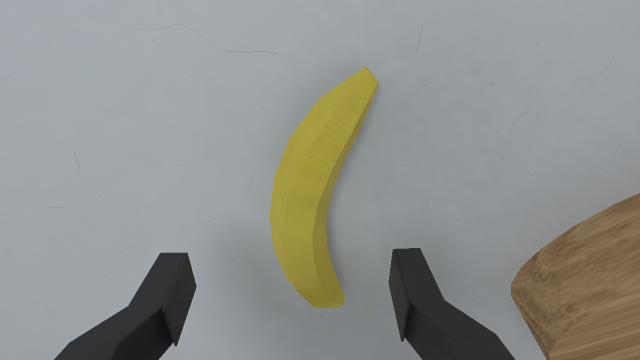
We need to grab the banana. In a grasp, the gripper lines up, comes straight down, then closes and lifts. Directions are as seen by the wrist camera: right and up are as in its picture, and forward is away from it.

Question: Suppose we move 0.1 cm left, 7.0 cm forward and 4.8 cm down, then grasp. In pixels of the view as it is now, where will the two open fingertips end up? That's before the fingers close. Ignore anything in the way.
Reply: (233, 326) and (365, 324)

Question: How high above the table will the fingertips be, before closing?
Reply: 1.6 cm

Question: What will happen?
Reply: The fingers miss it, and close on air.
